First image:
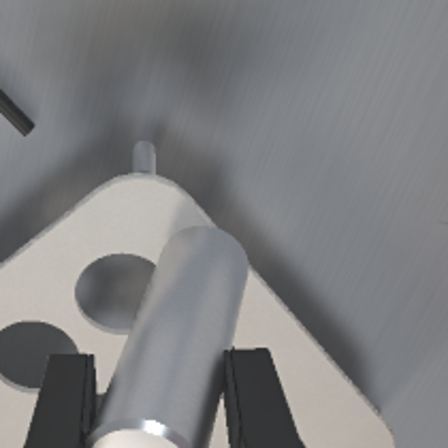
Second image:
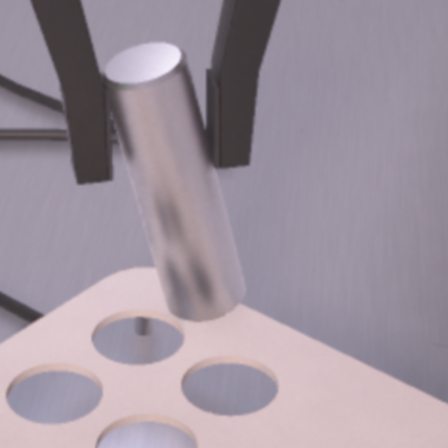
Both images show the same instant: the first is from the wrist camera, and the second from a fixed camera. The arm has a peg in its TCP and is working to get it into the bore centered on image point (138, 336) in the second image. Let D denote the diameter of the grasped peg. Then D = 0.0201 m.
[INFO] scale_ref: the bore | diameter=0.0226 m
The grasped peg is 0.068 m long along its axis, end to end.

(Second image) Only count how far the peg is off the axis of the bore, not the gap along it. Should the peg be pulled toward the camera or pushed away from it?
pulled
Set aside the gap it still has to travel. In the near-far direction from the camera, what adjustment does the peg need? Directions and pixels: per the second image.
Move it nearer the camera.
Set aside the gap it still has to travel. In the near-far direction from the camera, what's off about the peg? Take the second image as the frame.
It's too far from the camera.
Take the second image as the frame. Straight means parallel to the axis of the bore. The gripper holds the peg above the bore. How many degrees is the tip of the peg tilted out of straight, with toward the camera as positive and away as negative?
-1.8°
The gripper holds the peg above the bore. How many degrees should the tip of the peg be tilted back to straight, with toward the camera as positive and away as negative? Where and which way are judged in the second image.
+1.8°
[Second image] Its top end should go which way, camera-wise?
Away from the camera.
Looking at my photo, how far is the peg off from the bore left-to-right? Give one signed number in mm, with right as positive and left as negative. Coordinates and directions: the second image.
+17.0 mm
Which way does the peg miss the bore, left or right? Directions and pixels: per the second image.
right
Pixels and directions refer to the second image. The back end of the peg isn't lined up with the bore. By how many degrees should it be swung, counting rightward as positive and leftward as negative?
+12.1°
